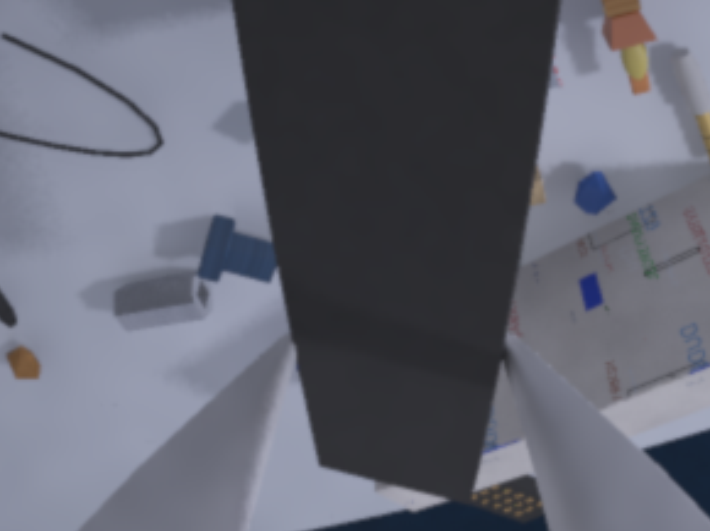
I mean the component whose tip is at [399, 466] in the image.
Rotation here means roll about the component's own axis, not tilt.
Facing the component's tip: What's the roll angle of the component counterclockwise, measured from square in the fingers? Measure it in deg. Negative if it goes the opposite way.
16
